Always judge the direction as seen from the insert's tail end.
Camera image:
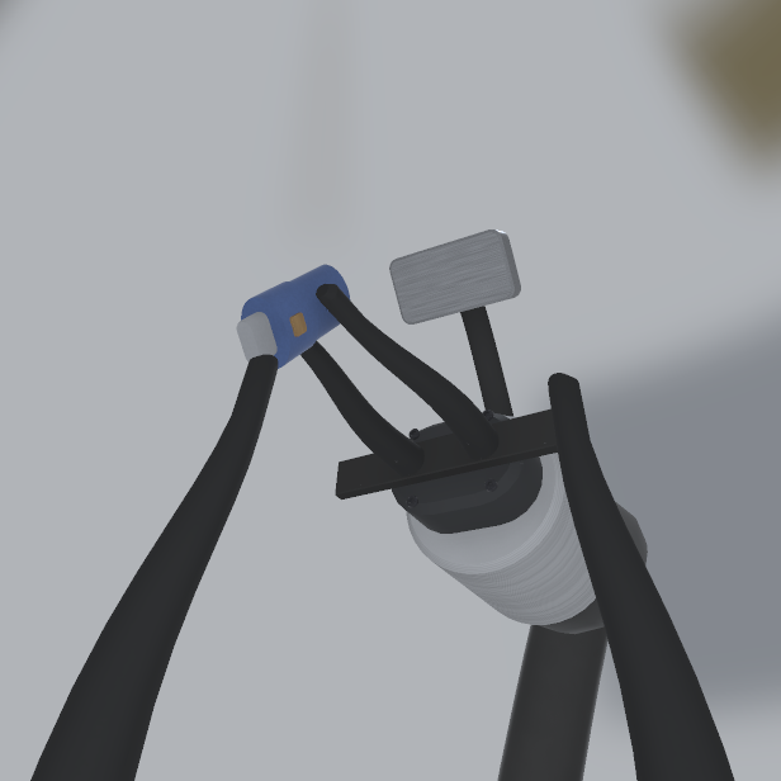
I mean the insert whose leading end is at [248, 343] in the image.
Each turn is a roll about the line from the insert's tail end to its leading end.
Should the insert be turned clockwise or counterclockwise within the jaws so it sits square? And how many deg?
Clockwise, 10°

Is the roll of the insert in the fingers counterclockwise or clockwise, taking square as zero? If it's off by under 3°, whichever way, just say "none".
Counterclockwise

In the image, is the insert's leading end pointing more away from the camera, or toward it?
Toward
